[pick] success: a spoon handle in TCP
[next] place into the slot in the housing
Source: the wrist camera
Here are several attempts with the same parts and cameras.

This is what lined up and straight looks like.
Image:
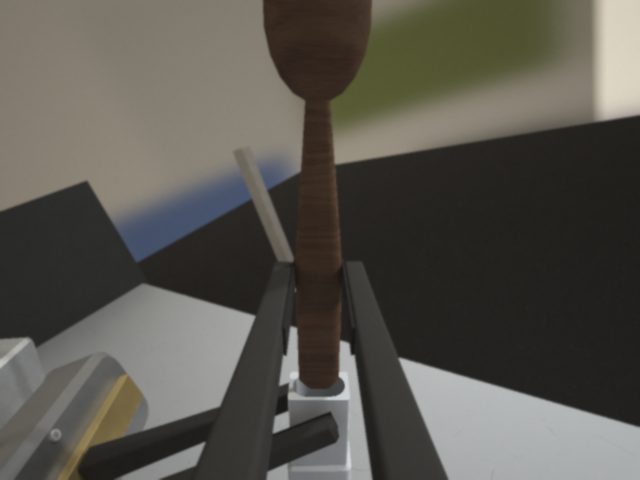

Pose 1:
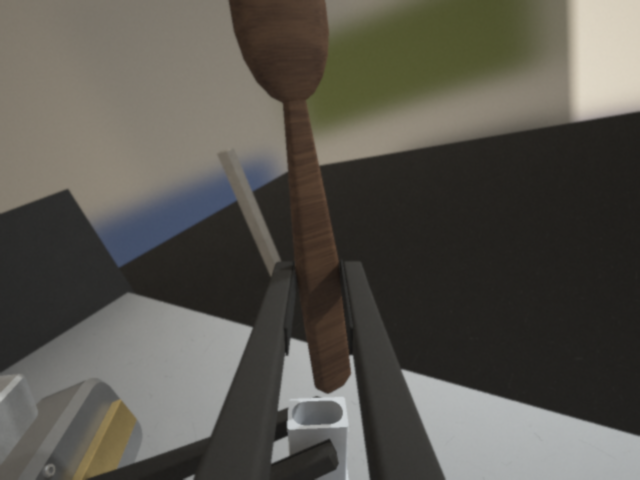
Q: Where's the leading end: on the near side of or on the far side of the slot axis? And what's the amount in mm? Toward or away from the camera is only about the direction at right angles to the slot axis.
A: far side, 1.1 mm

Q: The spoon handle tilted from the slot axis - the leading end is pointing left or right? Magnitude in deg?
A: right, 7 degrees

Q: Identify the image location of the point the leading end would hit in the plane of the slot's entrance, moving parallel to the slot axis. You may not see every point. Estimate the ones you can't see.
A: [333, 410]

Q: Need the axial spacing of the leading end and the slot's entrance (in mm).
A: 12.4 mm

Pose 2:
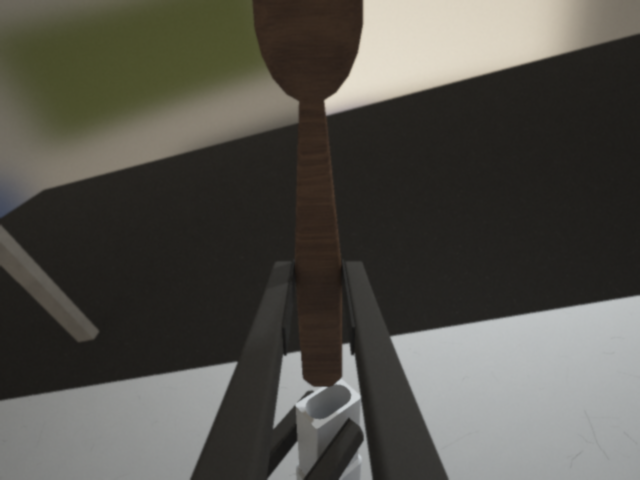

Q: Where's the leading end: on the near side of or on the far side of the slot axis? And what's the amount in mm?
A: far side, 1.0 mm

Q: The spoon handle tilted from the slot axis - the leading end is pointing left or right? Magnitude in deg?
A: right, 1 degree

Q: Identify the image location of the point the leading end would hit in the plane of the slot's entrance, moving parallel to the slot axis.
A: [322, 398]

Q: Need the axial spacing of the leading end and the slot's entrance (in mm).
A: 8.4 mm

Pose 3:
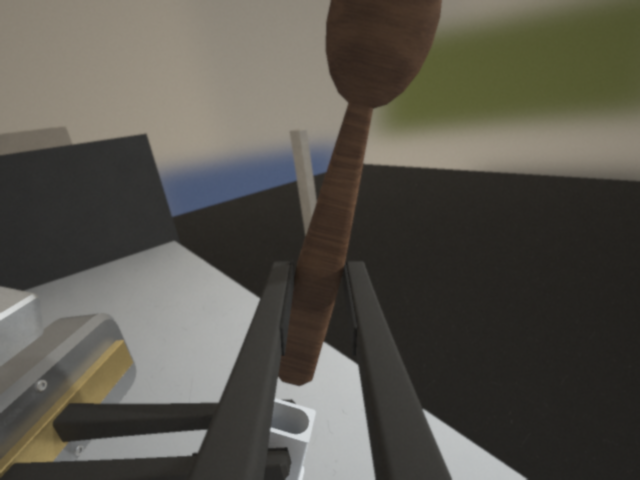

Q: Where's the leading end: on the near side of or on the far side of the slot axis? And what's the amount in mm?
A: far side, 7.2 mm

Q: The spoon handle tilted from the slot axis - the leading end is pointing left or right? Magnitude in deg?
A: left, 2 degrees

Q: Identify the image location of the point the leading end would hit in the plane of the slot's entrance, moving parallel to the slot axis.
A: [287, 401]

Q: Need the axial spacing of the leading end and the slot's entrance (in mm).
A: 11.9 mm
